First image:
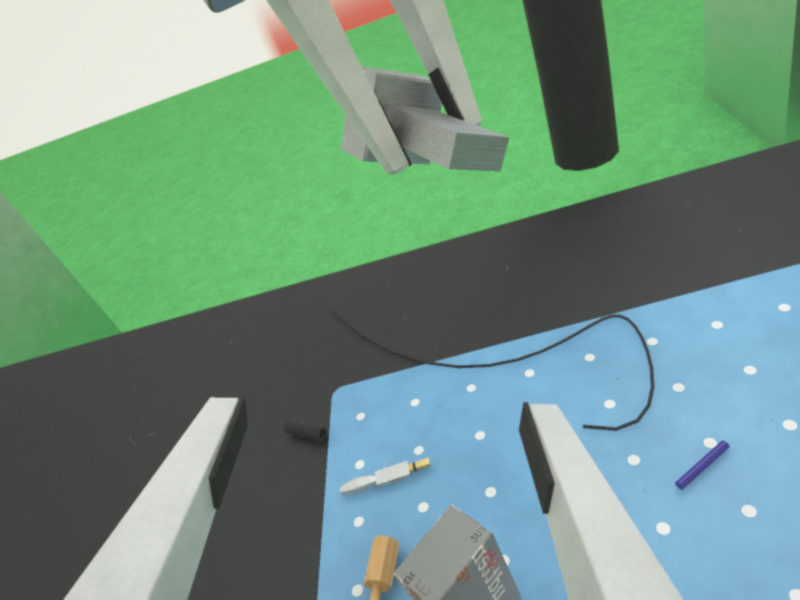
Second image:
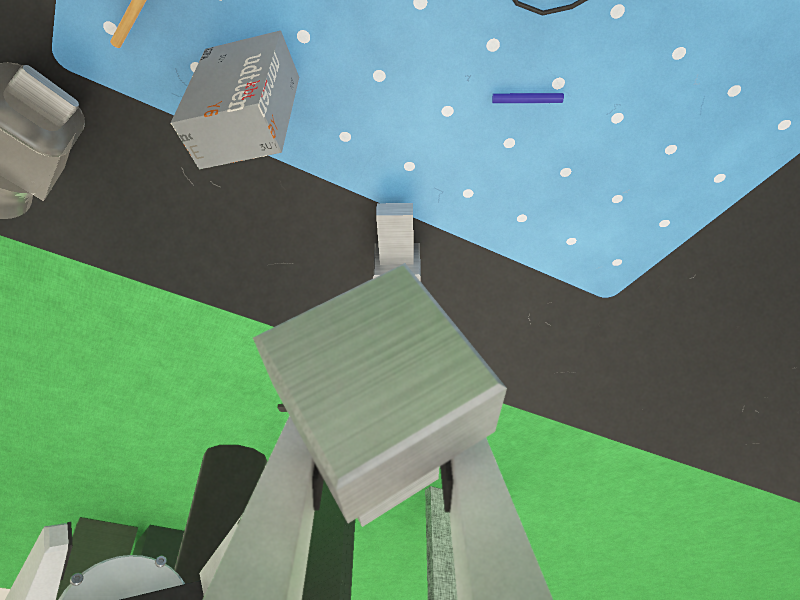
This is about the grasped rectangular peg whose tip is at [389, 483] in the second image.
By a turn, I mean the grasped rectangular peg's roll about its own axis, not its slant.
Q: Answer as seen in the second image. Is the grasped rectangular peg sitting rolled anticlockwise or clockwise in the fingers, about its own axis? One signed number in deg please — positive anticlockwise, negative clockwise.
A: +32
